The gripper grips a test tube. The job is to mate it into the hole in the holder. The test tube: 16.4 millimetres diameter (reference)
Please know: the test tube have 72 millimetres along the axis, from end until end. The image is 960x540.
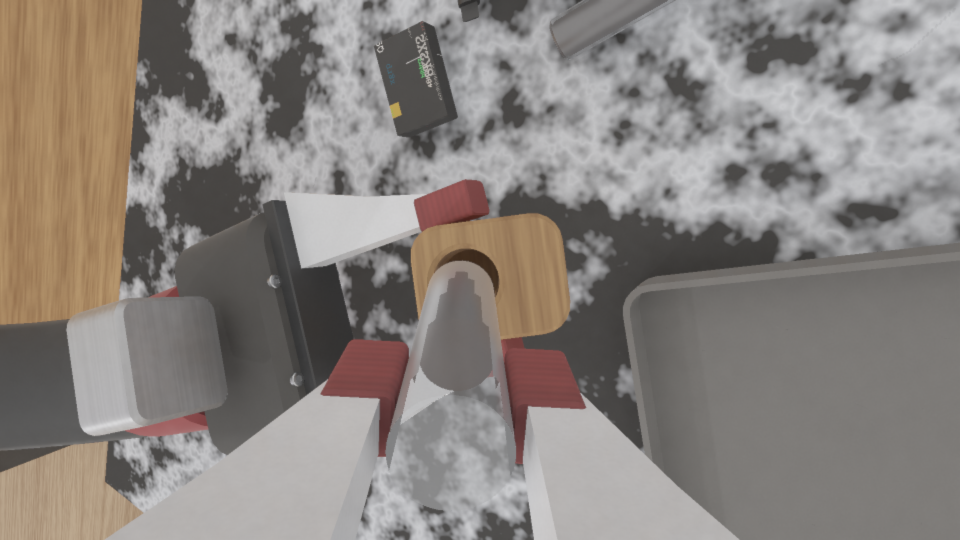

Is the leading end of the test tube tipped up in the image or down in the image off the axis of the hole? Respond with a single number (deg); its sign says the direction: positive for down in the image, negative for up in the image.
-13

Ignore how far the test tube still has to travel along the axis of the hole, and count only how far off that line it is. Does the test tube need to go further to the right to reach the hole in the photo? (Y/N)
Y

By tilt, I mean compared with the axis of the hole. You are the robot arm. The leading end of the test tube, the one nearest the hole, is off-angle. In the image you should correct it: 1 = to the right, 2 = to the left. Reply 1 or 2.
1

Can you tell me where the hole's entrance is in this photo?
(465, 281)

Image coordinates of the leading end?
(460, 291)

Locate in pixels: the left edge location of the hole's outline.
(432, 281)

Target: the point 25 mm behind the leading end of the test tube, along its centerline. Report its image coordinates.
(458, 326)

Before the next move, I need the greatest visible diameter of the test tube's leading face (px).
59

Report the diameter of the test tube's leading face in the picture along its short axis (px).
56

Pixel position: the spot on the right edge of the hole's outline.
(499, 282)

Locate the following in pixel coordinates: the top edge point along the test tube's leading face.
(460, 263)

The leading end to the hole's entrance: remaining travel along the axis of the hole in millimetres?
Can't tell exactly from nearly end-on: probably 3 to 19 mm. A side view would help.

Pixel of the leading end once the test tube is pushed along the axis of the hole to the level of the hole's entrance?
(463, 289)

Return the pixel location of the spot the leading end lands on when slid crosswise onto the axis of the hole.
(463, 283)

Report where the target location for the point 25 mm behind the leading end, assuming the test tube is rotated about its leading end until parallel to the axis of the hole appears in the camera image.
(453, 299)
